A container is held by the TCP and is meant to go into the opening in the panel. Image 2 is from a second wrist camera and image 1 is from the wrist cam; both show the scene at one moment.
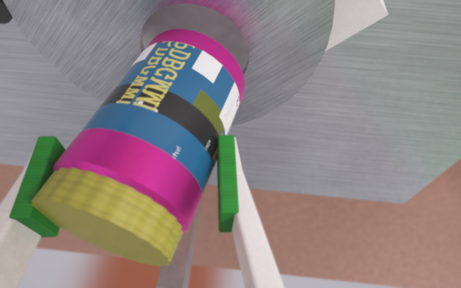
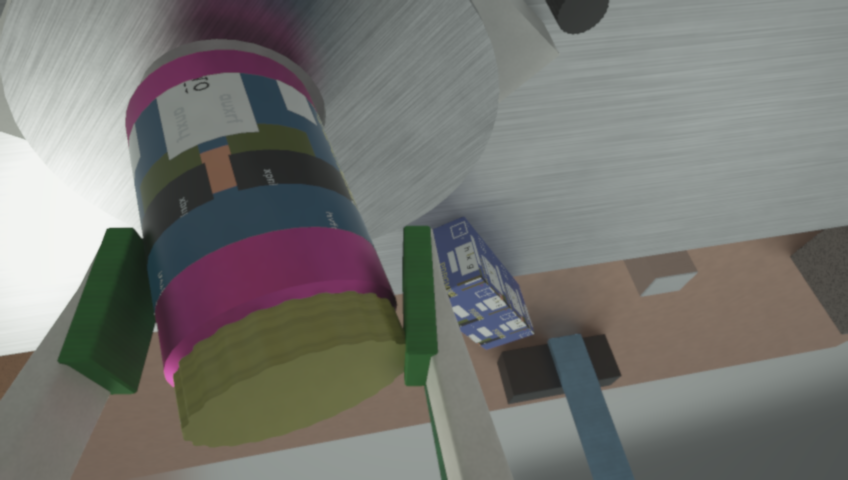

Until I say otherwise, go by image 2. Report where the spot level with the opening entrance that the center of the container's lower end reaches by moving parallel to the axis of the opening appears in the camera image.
(226, 103)
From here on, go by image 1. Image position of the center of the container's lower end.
(196, 74)
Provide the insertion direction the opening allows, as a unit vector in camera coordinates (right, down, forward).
[0.10, -0.82, 0.56]
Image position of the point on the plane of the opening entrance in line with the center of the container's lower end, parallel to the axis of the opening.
(198, 63)
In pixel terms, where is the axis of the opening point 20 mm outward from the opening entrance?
(188, 81)
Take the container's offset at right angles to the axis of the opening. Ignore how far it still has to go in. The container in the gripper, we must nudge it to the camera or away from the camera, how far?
To the camera, 5 mm.
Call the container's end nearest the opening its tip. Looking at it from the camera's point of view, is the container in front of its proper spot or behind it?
behind
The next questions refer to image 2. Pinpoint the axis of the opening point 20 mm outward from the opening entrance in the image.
(236, 160)
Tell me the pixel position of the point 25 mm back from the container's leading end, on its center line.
(242, 180)
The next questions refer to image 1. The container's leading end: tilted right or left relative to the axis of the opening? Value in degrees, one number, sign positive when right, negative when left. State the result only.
12
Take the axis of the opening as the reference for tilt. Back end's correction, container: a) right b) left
a
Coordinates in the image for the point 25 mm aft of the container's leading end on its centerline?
(177, 106)
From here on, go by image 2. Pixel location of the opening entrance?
(237, 115)
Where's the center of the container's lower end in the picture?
(225, 121)
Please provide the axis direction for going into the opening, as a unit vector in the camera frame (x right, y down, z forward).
[-0.18, -0.83, 0.52]
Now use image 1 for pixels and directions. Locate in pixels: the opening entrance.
(194, 55)
